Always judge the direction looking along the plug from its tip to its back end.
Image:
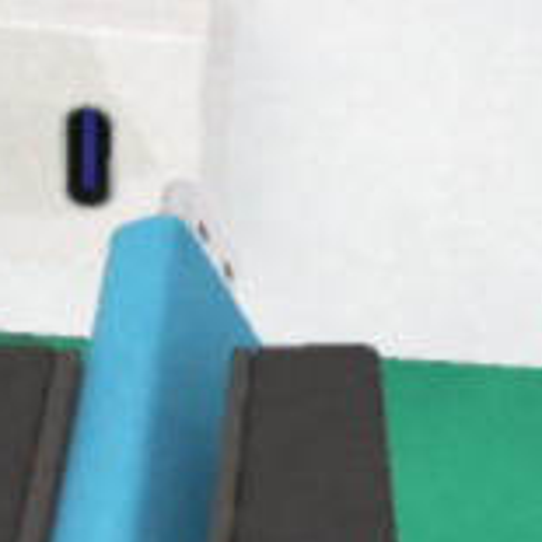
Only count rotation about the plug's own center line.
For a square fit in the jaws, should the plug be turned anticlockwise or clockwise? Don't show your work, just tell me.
anticlockwise
